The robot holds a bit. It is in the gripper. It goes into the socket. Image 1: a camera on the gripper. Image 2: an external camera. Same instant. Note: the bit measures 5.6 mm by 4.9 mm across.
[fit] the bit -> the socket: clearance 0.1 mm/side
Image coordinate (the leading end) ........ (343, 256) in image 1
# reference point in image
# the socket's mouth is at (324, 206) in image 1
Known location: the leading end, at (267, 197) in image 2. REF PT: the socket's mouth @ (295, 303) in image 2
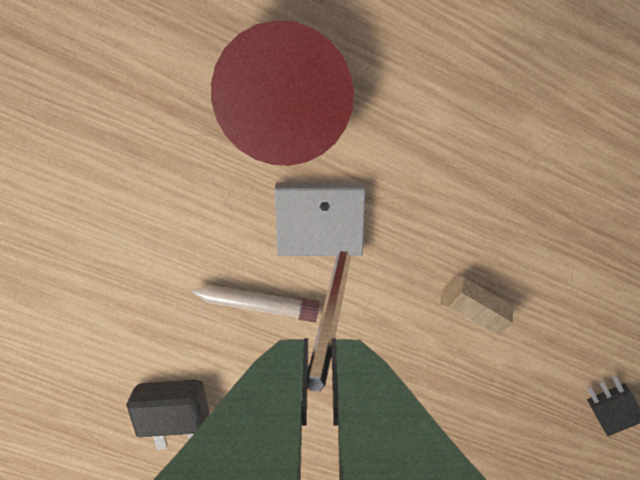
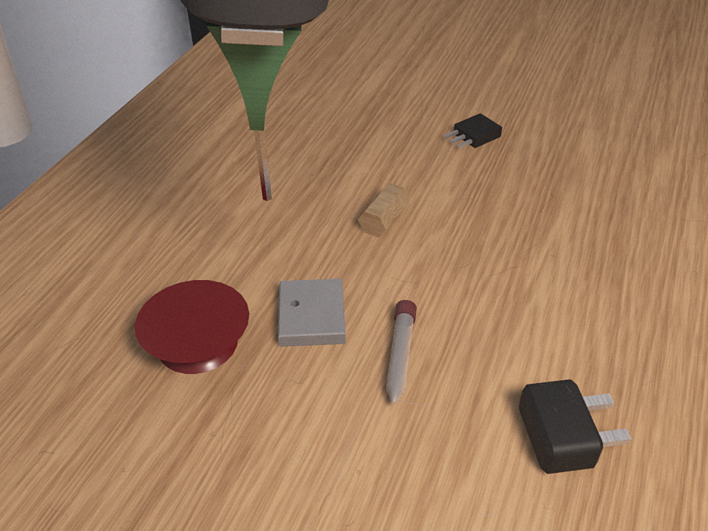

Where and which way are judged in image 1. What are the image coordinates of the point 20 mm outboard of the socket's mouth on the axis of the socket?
(325, 222)
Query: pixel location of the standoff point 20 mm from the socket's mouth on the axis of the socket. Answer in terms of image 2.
(293, 279)
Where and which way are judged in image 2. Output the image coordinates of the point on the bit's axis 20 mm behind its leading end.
(264, 170)
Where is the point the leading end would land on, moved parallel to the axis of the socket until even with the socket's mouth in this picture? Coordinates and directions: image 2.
(277, 296)
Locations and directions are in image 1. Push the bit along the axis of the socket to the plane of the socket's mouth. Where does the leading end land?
(338, 187)
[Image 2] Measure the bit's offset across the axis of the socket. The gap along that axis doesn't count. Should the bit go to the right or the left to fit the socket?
It should go to the right.
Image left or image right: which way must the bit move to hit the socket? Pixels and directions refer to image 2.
Image right
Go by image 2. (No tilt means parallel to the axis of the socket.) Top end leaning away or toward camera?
toward
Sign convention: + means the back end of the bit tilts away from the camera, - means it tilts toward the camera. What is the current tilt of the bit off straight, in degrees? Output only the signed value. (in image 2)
-8.3
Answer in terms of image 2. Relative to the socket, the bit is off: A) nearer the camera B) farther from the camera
B
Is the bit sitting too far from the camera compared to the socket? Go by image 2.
Yes
